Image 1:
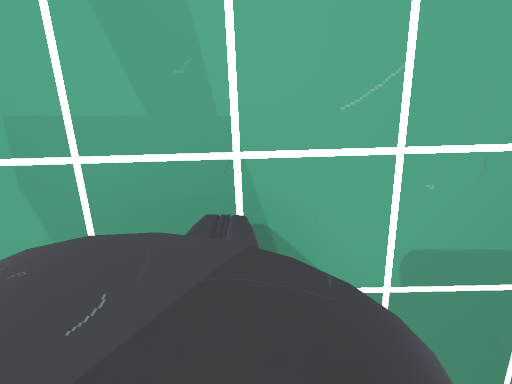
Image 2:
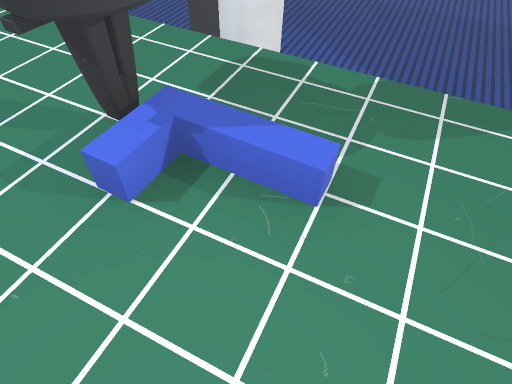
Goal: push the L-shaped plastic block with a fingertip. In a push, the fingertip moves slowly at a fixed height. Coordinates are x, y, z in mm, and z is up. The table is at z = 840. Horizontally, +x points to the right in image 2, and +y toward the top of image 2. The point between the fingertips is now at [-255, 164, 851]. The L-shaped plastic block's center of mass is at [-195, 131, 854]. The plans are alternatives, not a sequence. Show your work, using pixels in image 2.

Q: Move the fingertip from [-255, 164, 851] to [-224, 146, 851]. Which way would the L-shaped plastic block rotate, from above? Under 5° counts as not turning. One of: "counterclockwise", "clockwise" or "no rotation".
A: Center of mass: [208, 144]
Path: [123, 115] to [166, 132]
Looking along the push, its line passes 1 mm right of the center of mass.
That leaves almost no lever to turn it.
Answer: no rotation

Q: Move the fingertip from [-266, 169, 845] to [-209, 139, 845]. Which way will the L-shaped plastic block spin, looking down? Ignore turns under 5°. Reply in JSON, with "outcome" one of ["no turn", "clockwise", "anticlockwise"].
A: Center of mass: [208, 144]
Path: [111, 117] to [187, 147]
The line of the push goes through the center of mass.
That leaves almost no lever to turn it.
Answer: {"outcome": "no turn"}

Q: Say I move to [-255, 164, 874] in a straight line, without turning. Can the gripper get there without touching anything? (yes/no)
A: Path of the gripper's tip: [123, 115] to [113, 83]
Height above the table: 11 mm to 34 mm
Nothing is in the way.
Answer: yes

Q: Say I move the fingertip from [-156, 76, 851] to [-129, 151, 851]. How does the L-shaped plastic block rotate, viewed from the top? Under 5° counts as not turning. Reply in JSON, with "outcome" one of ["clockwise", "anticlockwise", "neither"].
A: Center of mass: [208, 144]
Path: [275, 223] to [312, 131]
Looking along the push, its line passes 56 mm right of the center of mass.
Pushing on the right turns it counterclockwise.
Answer: {"outcome": "anticlockwise"}

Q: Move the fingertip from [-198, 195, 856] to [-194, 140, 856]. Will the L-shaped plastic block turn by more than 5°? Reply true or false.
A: Center of mass: [208, 144]
Path: [211, 85] to [211, 133]
Looking along the push, its line passes 2 mm left of the center of mass.
That leaves almost no lever to turn it.
Answer: false

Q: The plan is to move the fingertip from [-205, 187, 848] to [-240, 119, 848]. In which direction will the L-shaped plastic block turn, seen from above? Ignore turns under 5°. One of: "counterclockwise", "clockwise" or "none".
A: Center of mass: [208, 144]
Path: [202, 100] to [130, 164]
Looking along the push, its line passes 34 mm right of the center of mass.
Pushing on the right turns it counterclockwise.
Answer: counterclockwise
